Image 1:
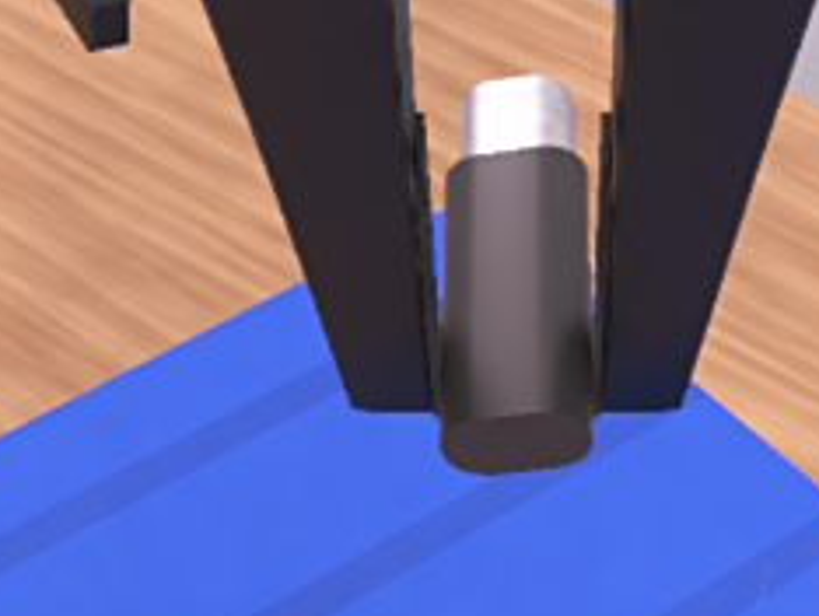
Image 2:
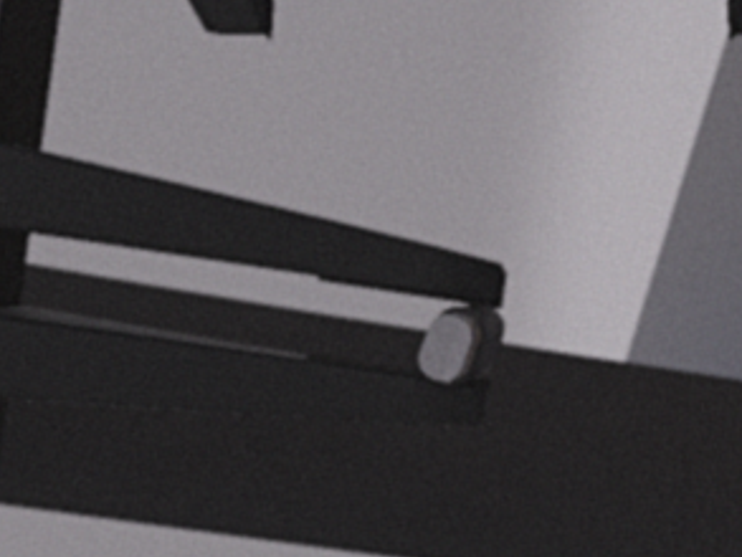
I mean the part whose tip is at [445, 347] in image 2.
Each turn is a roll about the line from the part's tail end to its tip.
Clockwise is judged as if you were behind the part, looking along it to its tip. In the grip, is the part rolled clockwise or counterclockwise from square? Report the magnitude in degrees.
counterclockwise, 12°
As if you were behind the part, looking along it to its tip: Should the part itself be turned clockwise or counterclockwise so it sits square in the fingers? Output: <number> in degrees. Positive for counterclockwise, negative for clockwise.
-12
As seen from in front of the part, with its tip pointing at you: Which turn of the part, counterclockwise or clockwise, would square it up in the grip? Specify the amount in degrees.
counterclockwise, 12°
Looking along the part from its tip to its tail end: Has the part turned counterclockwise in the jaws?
no
